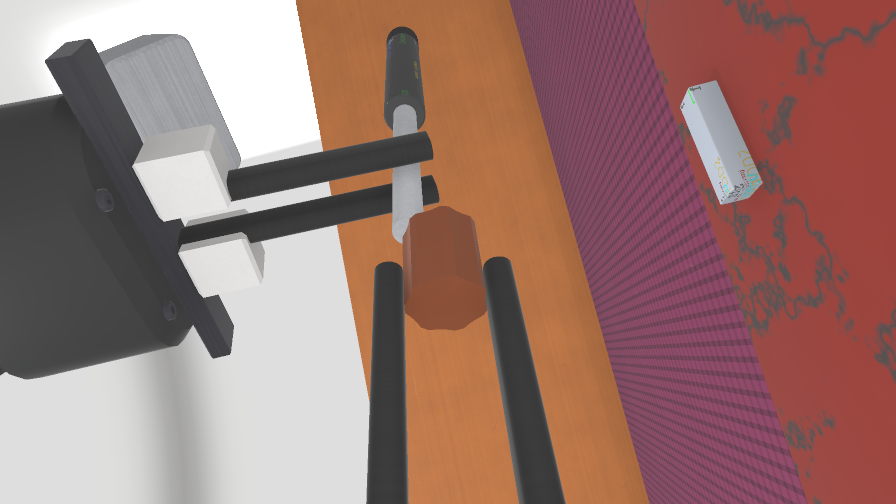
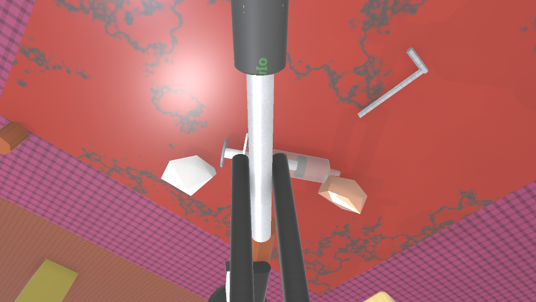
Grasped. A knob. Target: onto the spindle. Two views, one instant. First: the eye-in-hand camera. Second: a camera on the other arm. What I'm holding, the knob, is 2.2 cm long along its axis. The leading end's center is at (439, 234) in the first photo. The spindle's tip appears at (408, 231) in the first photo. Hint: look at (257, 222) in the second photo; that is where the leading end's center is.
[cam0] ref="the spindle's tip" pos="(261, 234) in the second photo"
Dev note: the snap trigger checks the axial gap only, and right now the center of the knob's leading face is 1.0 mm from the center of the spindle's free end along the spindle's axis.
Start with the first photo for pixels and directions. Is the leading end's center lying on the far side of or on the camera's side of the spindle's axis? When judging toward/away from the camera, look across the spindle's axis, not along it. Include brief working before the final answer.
The first photo: leading end at (439, 234), spindle at (408, 231)
The second photo: leading end at (257, 222), spindle at (261, 234)
Let g be the gap along the axis, d the offset away from the first photo's camera, and s the offset to the right in the first photo
s ≈ 7.2 mm
In the first photo it looks 0.9 mm out along the axis: 0.57 g + 0.82 d - 0.04 s = 0.9
In the second photo it looks -1.7 mm across the axis (right is positive): -0.99 d - 0.12 s = -1.7
Solving: g = 0.9 mm, d = 0.8 mm
Final answer: far side
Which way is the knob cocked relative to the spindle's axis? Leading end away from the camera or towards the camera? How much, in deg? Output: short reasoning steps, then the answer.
Leading end at (439, 234)
20 mm back along its center line: (446, 299)
If it were straight, that would be at (446, 291)
The difference has a component of 8.6 px away from the camera
At about 3.69 px/mm, that's 8.6 / 3.69 = 2.3 mm
Its tail end leans asin(2.3 / 20) = 7° that way, so its leading end points towards the camera
Final answer: 7 deg towards
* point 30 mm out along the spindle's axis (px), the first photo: (411, 322)
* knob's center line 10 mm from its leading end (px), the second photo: (254, 239)
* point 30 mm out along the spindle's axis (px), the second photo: (261, 279)
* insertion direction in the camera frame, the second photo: [0.00, -0.82, -0.58]
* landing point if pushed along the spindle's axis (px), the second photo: (257, 220)
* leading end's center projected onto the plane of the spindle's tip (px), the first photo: (439, 231)
